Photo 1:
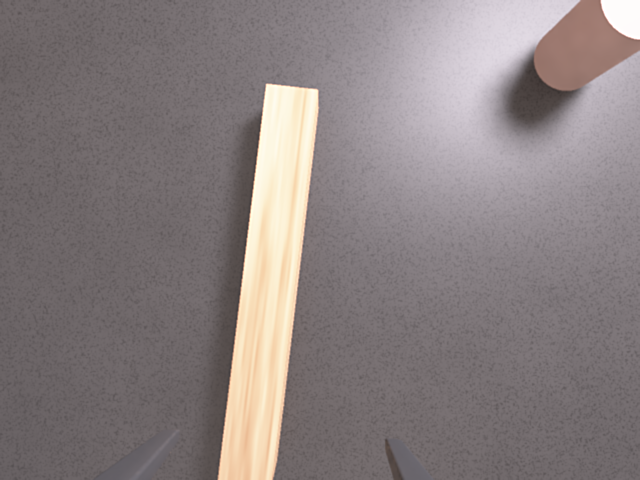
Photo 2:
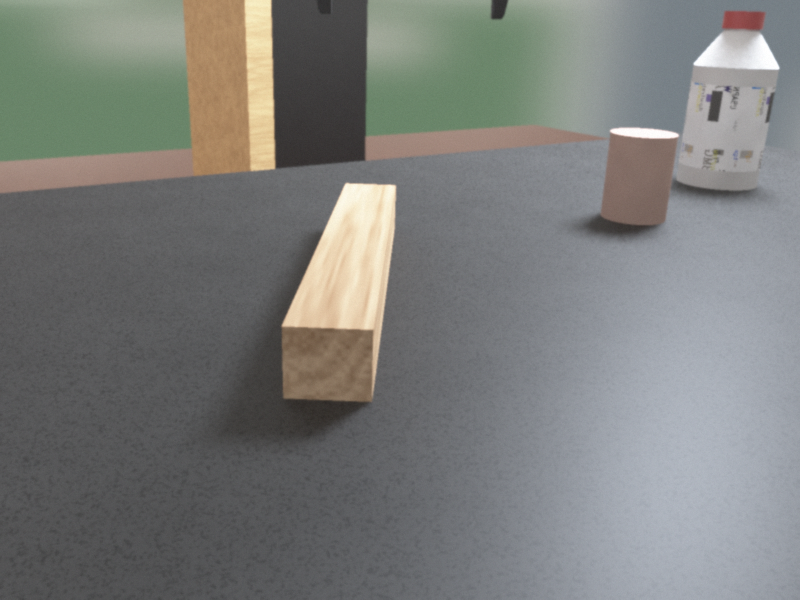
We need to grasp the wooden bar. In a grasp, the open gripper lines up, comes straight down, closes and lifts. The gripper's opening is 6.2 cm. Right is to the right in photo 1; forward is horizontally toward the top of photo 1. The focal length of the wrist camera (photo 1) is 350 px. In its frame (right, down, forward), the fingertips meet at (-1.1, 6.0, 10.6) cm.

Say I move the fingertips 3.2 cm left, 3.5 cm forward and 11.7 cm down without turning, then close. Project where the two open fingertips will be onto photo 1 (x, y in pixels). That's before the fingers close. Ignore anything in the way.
(204, 283) and (301, 287)

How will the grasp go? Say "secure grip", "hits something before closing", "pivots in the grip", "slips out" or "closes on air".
secure grip
